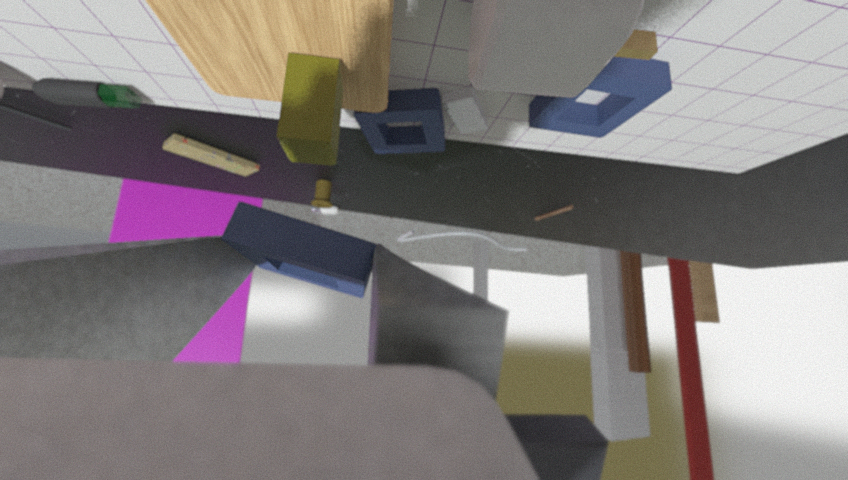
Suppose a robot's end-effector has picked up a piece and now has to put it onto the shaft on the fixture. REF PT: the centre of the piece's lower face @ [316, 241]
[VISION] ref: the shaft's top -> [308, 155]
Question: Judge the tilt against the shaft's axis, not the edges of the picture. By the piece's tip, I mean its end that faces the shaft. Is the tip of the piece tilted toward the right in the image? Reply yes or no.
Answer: yes

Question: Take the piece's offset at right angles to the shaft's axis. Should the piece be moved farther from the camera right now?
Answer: Yes

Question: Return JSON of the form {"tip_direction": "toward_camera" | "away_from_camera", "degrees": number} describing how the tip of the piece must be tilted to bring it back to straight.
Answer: {"tip_direction": "toward_camera", "degrees": 2}

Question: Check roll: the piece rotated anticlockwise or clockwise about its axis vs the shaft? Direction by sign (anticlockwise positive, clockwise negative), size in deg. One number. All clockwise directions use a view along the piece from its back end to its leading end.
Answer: -1

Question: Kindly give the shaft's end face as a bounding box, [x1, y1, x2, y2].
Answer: [282, 143, 331, 165]

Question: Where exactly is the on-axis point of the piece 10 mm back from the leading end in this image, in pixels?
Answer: [307, 264]

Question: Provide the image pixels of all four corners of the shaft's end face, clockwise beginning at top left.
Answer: [282, 143], [325, 148], [331, 165], [292, 161]

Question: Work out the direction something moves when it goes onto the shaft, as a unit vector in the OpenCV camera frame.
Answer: [0.04, -0.98, 0.20]

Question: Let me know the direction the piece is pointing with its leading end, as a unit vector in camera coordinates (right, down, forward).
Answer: [0.26, -0.91, 0.31]

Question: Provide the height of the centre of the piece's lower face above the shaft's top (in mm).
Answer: 38.1 mm

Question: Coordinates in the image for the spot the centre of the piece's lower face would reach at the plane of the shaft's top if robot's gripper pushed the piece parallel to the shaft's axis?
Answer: [325, 155]
